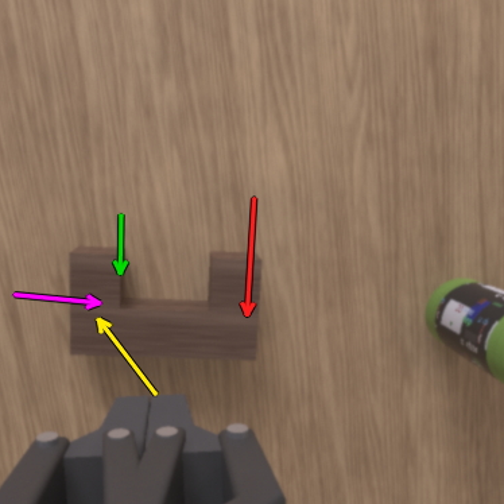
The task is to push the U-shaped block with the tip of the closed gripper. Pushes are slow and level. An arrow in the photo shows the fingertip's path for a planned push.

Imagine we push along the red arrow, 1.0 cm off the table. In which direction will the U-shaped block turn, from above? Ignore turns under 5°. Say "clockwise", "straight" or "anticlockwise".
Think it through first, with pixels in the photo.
The push goes from [254, 198] to [247, 314].
In the photo, it goes mostly down.
The center of mass is at [165, 309].
The push's line passes right of the center of mass.
Pushing down, right of the center of mass, turns it clockwise.
Answer: clockwise
